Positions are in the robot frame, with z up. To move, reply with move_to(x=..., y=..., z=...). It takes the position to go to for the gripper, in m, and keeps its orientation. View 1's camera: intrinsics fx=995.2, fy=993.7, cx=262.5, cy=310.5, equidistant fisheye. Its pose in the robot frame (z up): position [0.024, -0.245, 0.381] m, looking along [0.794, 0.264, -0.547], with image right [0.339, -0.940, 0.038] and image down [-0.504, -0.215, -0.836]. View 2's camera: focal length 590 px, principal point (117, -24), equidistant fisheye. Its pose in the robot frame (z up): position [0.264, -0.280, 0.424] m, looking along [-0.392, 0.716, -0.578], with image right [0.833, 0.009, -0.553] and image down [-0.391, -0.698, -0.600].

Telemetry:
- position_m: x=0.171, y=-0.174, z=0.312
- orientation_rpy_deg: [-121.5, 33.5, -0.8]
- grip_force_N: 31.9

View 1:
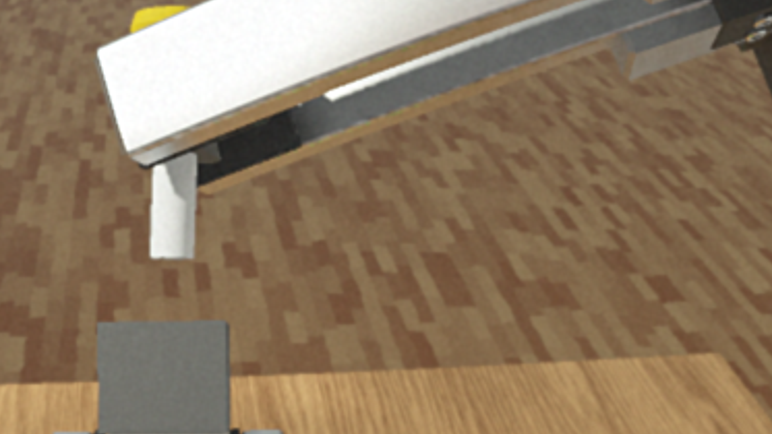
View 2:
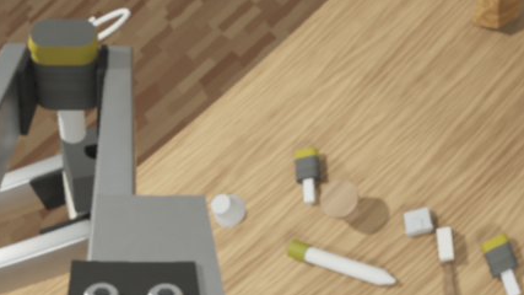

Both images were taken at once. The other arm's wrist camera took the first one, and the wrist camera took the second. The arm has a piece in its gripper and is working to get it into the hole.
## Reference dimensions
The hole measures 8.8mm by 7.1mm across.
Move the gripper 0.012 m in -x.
move_to(x=0.159, y=-0.174, z=0.312)
